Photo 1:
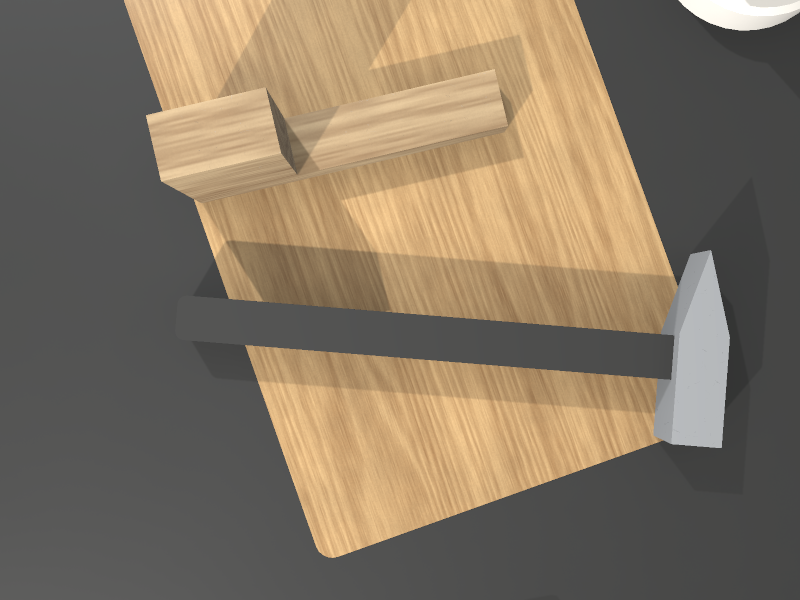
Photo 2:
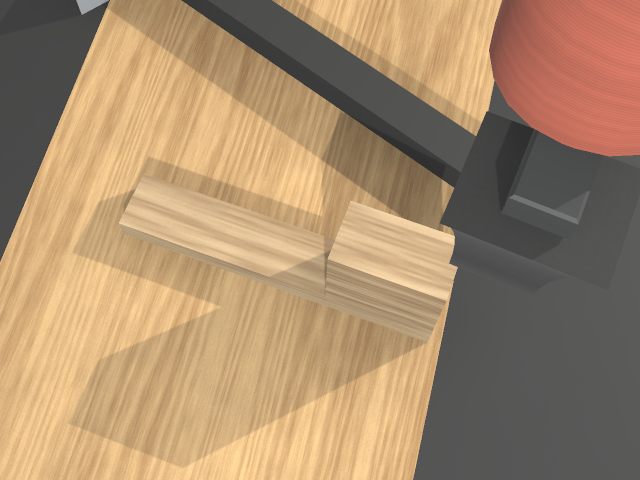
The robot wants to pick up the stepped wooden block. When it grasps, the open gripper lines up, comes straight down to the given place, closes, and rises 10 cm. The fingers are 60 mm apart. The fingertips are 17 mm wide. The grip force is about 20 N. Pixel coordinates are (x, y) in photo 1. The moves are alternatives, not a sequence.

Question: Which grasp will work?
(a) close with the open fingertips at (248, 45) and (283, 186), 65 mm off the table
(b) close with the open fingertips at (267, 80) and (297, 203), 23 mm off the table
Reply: (b)
